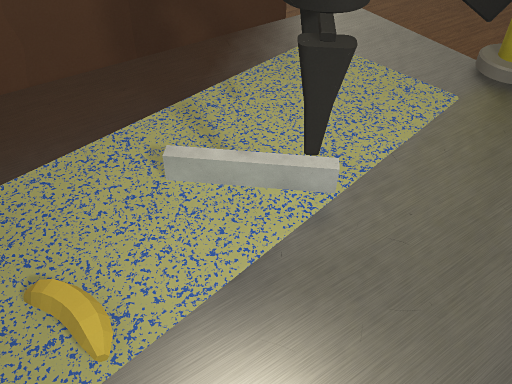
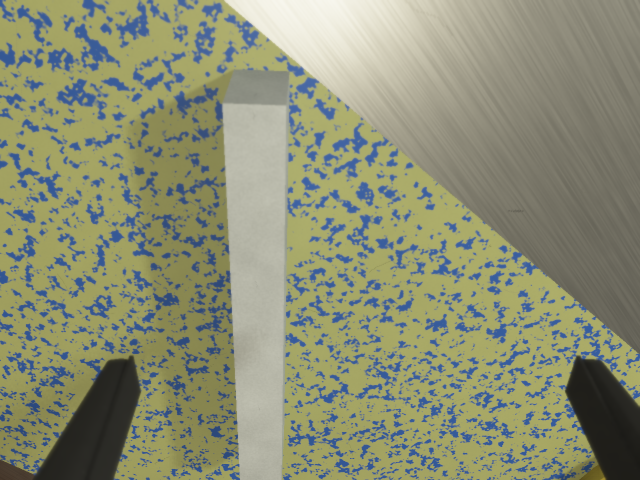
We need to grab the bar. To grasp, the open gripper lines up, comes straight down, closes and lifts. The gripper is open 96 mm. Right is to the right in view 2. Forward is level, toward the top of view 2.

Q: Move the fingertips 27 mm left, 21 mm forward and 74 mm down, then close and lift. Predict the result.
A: It's held firmly, and lifts cleanly.

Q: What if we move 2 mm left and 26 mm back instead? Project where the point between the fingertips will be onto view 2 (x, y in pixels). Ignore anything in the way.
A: (341, 451)

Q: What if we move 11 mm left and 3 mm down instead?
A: (304, 363)

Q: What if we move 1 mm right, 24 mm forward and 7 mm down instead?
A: (359, 264)
